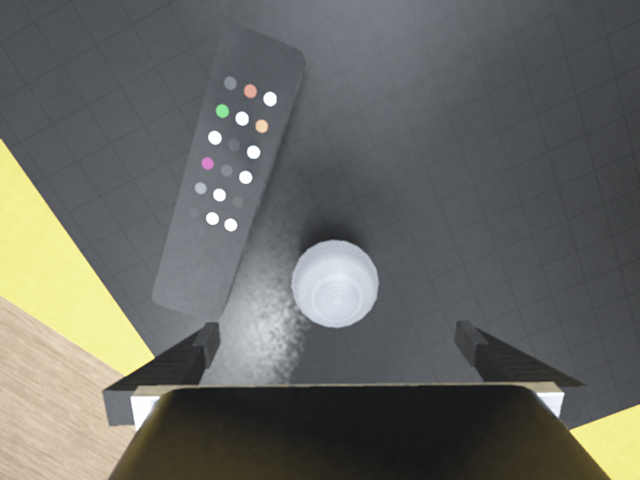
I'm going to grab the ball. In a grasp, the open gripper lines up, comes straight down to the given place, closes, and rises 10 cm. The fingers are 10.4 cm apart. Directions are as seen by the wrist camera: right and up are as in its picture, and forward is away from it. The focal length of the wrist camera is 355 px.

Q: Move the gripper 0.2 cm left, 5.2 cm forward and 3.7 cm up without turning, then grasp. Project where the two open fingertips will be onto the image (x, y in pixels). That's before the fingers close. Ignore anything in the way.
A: (241, 247) and (417, 246)

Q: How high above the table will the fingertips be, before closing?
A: 4.0 cm

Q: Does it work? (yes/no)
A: no

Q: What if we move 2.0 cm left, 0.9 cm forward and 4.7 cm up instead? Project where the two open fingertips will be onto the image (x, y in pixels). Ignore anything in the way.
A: (183, 226) and (405, 226)

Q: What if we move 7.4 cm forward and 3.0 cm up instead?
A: (251, 257) and (411, 256)

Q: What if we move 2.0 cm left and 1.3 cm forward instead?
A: (186, 325) and (403, 324)

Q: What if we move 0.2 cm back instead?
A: (218, 334) and (456, 332)
